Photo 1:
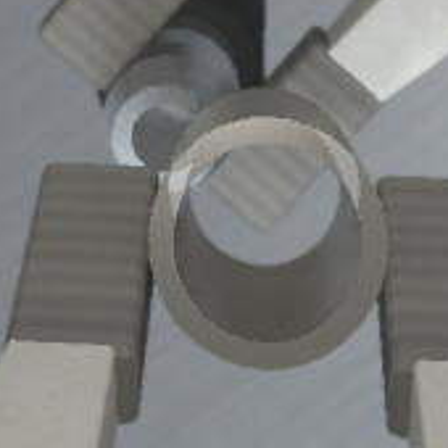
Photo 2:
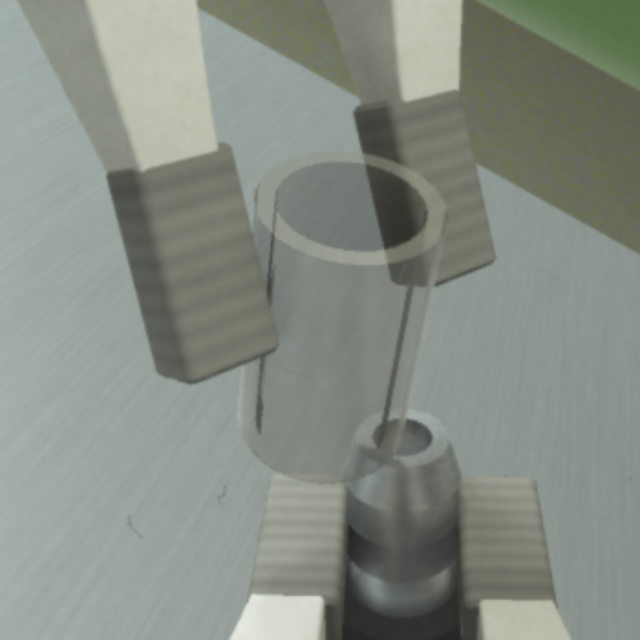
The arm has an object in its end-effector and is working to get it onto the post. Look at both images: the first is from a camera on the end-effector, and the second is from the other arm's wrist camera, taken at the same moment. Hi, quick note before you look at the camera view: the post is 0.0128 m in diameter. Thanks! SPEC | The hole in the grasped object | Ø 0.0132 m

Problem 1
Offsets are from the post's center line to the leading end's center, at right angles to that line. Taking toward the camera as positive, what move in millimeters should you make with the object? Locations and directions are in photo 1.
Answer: 1.2 mm
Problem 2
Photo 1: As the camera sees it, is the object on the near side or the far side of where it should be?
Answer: the far side
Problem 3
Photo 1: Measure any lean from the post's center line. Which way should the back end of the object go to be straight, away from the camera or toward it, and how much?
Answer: Away from the camera, 13.1 degrees.
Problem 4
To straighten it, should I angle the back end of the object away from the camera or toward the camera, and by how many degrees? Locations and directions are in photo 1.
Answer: Away from the camera, 13.1 degrees
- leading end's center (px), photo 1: [264, 185]
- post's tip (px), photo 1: [166, 138]
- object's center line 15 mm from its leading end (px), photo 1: [265, 214]
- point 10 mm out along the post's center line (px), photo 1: [157, 179]
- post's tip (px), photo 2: [402, 436]
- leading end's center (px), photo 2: [321, 418]
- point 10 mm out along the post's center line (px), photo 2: [402, 356]
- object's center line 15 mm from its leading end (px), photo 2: [337, 305]
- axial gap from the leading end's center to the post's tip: 5.5 mm
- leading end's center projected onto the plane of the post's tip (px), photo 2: [322, 462]
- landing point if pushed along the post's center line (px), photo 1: [264, 163]
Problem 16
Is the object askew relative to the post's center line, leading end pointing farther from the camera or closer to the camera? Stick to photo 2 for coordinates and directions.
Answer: farther
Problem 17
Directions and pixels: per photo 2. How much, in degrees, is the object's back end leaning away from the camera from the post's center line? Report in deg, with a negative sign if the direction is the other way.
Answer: -10.7
